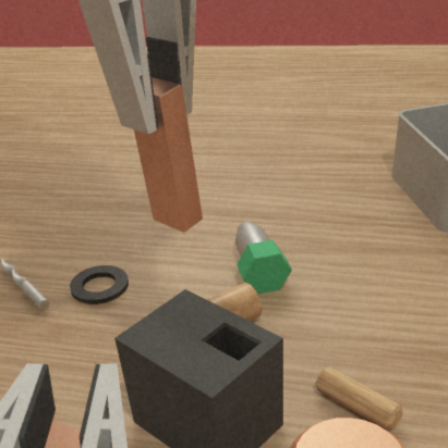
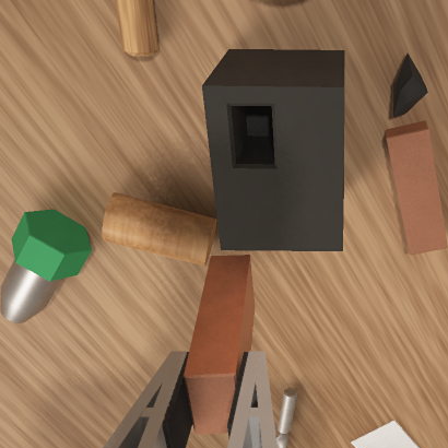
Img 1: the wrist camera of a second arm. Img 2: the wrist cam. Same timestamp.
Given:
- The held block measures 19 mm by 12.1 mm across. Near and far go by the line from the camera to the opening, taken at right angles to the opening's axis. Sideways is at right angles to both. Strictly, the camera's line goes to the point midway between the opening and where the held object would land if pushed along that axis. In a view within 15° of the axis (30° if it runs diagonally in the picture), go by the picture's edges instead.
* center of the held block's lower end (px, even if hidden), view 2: (233, 280)
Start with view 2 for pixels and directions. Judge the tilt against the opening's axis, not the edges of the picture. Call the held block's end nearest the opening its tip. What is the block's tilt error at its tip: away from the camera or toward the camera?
The tip is off by 2° away from the camera.
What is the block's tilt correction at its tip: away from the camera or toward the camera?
The tip needs 2° toward the camera.
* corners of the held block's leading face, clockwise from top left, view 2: (212, 256), (248, 255), (253, 304), (219, 305)
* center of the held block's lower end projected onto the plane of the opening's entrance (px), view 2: (254, 210)
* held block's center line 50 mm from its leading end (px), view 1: (157, 111)
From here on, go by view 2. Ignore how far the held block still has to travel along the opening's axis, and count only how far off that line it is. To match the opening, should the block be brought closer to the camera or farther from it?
Closer
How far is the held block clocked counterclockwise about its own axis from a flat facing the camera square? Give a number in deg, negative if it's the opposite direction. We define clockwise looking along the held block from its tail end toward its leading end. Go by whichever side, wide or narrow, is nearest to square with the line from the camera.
13
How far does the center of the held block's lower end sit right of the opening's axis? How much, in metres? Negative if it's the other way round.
0.0089
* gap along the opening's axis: 0.0546 m
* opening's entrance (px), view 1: (231, 341)
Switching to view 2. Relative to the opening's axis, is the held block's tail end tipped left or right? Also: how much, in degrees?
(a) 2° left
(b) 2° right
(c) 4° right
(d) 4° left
c
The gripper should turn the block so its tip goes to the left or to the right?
So the tip goes to the right.
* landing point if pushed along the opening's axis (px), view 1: (190, 316)
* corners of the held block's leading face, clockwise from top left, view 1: (155, 220), (172, 208), (201, 220), (184, 232)
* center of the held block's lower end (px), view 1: (178, 220)
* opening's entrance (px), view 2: (253, 136)
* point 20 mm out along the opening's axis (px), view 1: (229, 307)
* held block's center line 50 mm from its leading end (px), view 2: (218, 379)
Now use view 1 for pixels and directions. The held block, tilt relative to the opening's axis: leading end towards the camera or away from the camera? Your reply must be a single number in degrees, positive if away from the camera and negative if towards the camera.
3
